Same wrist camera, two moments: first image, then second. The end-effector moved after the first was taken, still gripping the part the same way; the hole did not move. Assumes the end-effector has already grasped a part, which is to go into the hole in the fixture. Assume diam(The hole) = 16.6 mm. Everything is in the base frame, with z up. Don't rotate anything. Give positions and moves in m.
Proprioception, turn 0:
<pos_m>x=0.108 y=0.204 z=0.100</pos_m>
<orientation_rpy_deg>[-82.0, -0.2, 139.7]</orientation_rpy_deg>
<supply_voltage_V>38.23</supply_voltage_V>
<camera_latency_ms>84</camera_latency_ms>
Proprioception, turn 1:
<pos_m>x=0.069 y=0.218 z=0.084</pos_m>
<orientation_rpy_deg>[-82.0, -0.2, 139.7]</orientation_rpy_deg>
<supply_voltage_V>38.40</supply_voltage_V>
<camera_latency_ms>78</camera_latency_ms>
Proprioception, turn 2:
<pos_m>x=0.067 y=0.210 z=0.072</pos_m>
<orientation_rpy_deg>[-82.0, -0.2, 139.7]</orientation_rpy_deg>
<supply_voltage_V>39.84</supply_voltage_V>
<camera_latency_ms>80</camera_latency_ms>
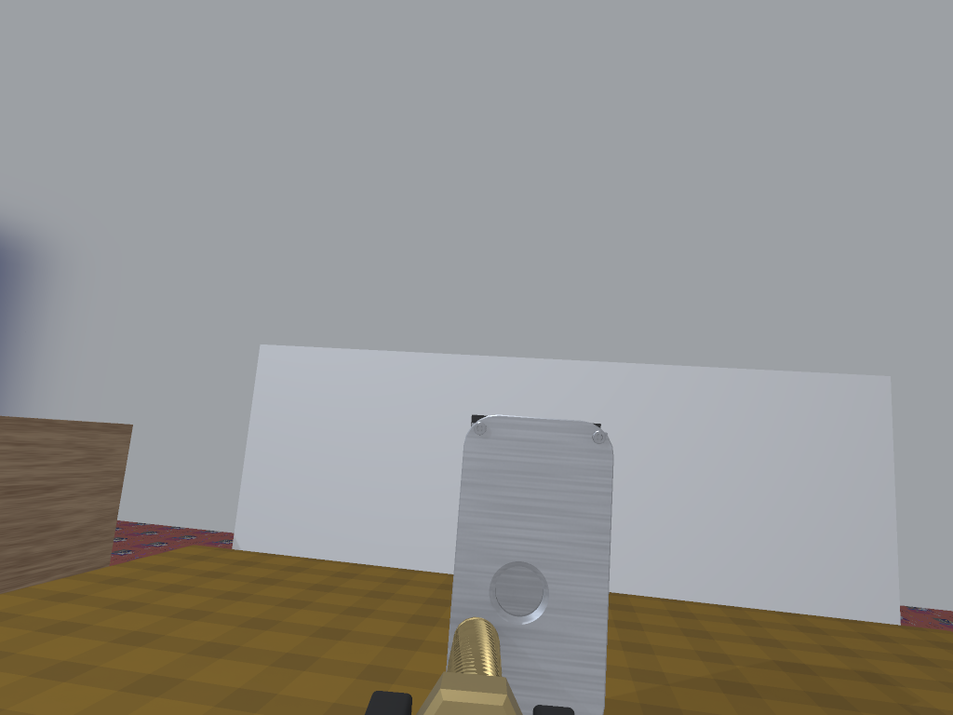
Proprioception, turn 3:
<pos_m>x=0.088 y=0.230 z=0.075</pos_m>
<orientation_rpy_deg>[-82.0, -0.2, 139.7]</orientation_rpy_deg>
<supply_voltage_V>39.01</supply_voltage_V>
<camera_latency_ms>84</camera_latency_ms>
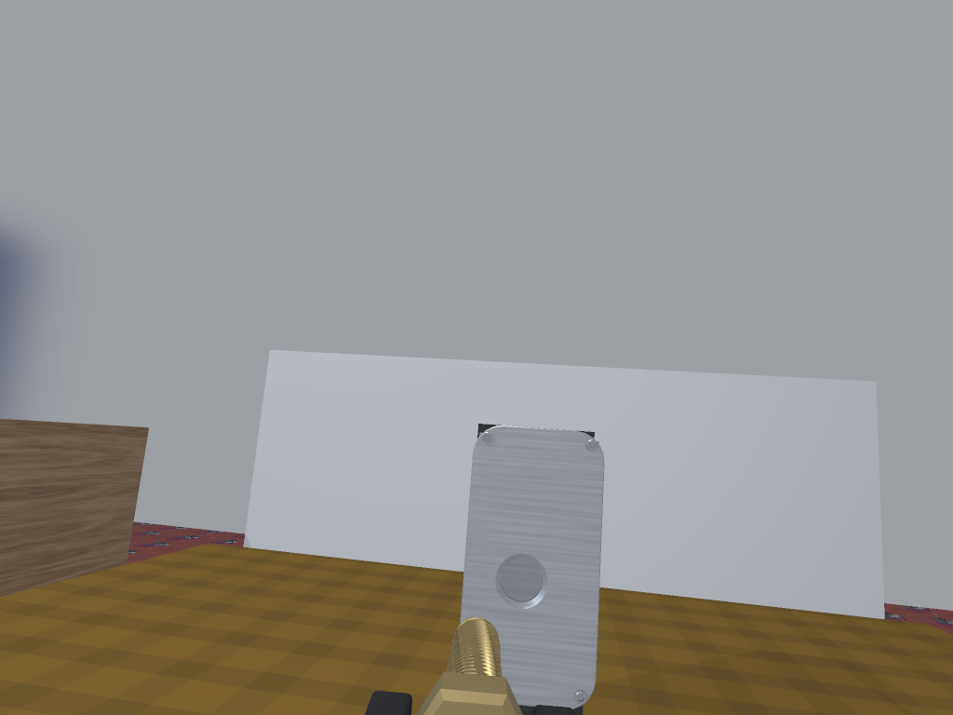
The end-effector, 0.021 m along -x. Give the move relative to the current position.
x=-0.021 y=0.000 z=0.000
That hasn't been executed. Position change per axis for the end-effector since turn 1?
x=0.019 y=0.012 z=-0.009
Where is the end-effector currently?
x=0.088 y=0.230 z=0.075
